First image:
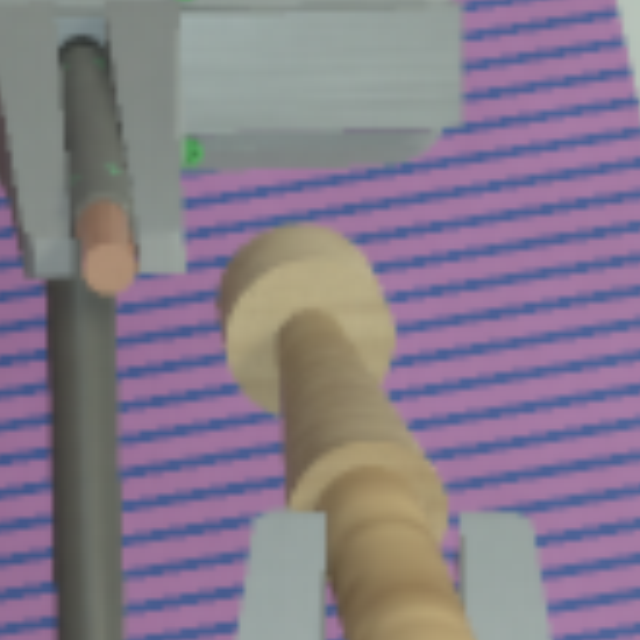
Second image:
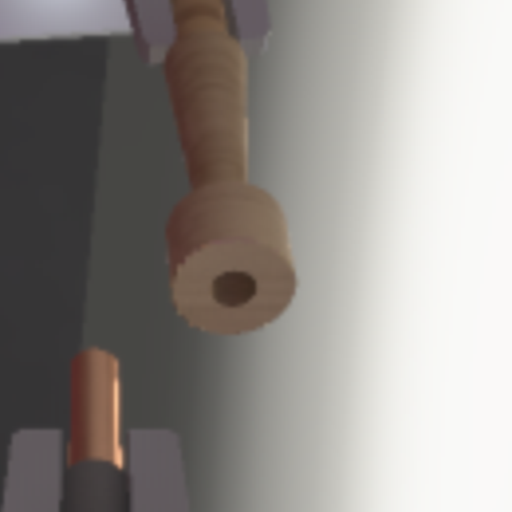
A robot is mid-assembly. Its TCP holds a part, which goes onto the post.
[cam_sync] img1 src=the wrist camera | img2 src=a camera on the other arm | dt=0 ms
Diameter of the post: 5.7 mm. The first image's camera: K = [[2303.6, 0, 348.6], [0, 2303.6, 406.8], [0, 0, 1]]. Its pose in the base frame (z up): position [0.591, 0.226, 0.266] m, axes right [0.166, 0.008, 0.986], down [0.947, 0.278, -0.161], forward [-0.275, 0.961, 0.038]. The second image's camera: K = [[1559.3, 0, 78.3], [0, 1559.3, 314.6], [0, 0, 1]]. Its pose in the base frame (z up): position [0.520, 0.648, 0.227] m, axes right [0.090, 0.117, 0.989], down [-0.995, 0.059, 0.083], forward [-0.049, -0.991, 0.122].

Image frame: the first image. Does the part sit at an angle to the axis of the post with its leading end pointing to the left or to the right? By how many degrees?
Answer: Right, 1°

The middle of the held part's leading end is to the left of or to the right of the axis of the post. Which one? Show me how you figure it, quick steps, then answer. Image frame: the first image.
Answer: Leading end at [297, 300], post at [109, 269]
Gap along the axis ≈ 16.2 mm
Pushed straight on, it lands at [280, 259]
Its miss has a component of 167.6 px to the right
Scale that way ≈ 9.28 px/mm
Offset = 167.6 / 9.28 = 18.1 mm
So: Right

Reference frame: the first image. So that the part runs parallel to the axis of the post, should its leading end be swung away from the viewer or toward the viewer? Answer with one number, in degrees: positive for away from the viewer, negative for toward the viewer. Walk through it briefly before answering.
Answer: If it were straight, the part would be seen about 17° from end-on
It's seen about 19° from end-on
Its tail end leans 19 - 17 = 2° away from the viewer, so its leading end points toward the viewer
So: 2
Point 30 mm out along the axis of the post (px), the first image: [120, 351]
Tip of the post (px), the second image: [93, 366]
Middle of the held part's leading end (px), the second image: [233, 288]
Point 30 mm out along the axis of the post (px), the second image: [91, 225]
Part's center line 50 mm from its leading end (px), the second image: [206, 82]
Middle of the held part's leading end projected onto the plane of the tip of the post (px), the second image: [243, 369]

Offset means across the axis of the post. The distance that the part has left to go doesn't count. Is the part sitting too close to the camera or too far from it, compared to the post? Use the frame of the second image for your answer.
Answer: Too far

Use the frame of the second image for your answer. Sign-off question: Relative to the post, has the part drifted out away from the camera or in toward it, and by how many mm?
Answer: Out away from the camera, 2.0 mm
